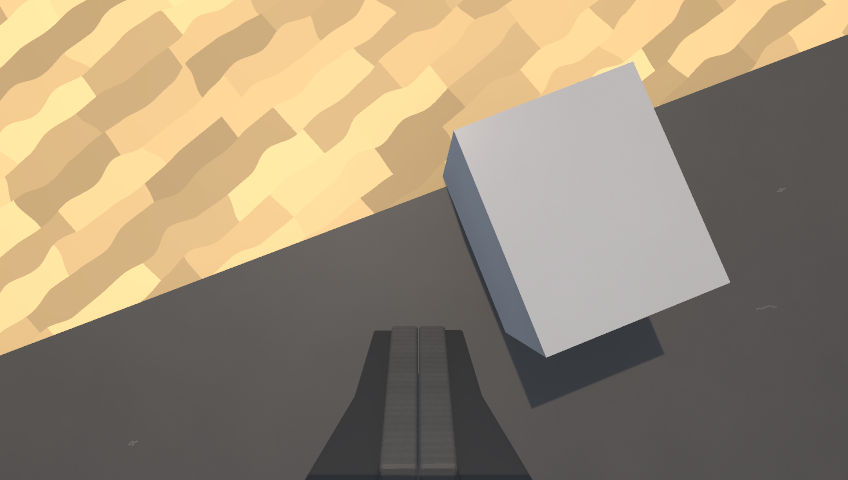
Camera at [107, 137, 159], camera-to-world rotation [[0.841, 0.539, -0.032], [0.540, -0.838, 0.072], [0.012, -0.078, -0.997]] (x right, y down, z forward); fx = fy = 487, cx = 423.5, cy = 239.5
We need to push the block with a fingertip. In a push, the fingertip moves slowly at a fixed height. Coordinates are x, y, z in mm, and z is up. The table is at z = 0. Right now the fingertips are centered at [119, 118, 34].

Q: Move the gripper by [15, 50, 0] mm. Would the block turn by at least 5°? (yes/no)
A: yes
